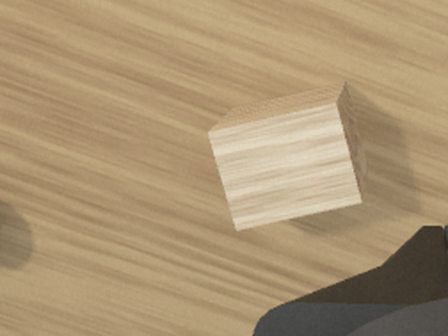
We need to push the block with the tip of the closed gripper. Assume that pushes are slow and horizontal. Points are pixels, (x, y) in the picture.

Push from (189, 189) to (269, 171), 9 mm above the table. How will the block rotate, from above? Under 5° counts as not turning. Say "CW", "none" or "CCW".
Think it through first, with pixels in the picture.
In the picture, it goes mostly right.
The center of mass is at (294, 151). Projected to the push's height, it's at (298, 143).
The push's line passes below the center of mass.
Pushing right, below the center of mass, turns it counterclockwise.
Answer: CCW
